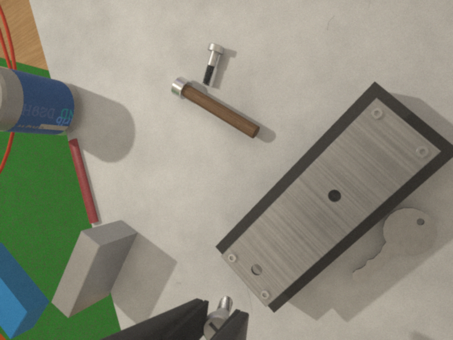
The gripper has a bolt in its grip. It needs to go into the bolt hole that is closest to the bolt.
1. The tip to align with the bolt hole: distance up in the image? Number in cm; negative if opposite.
0.21

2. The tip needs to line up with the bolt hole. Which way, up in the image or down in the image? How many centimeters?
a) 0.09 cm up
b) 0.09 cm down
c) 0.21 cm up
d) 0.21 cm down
c

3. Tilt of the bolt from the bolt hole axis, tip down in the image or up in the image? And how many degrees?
3° down

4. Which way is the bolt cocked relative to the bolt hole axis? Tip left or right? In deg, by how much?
15° left

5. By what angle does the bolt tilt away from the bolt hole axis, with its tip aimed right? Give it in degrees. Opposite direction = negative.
-15
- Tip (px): (226, 301)
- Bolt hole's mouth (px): (256, 269)
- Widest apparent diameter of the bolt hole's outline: 12 px
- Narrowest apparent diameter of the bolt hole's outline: 10 px
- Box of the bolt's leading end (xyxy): [220, 295, 232, 308]
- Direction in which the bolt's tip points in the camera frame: [0.12, 0.00, 0.99]
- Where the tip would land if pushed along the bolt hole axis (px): (252, 272)
